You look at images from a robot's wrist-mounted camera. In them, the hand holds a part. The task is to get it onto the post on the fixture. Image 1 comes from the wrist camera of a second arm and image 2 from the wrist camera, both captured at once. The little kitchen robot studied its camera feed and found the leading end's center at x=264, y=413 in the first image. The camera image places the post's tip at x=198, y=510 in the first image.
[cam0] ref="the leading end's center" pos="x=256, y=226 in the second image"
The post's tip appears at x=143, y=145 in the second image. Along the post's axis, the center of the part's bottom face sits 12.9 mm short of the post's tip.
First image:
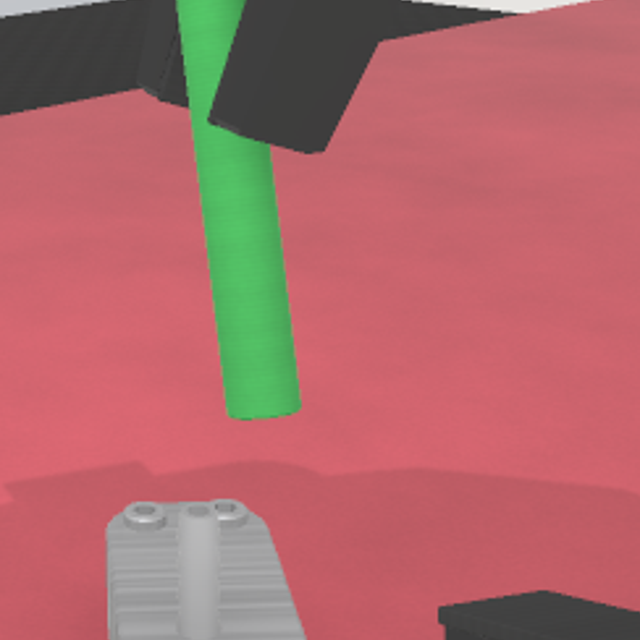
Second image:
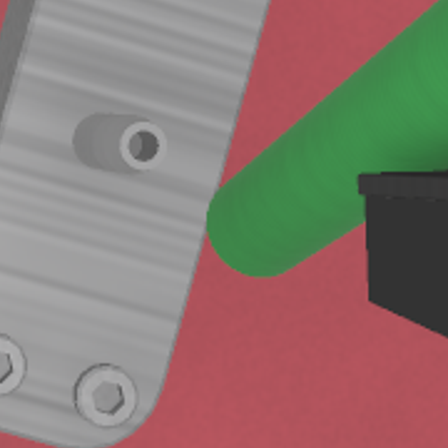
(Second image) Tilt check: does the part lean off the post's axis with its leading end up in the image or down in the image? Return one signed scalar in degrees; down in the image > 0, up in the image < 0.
+17

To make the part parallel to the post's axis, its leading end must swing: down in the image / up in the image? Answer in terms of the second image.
up
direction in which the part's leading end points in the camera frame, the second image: [-0.08, 0.31, 0.95]
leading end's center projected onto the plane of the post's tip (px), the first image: x=262, y=526
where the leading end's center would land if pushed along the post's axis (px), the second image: x=204, y=215
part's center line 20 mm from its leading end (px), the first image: x=241, y=221
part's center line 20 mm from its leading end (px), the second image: x=353, y=155

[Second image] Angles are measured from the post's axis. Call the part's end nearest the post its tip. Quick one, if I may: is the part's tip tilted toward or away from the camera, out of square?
Away
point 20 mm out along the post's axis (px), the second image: x=220, y=154
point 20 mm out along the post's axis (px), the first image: x=198, y=337

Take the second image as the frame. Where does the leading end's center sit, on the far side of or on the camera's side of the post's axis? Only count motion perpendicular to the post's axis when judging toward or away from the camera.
far side

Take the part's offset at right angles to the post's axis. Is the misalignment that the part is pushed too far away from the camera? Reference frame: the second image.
Yes

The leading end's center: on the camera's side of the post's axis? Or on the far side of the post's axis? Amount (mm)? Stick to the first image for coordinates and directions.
3 mm to the camera's side

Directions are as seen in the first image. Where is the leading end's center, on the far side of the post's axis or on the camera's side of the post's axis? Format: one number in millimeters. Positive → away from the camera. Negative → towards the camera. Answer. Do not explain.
-3
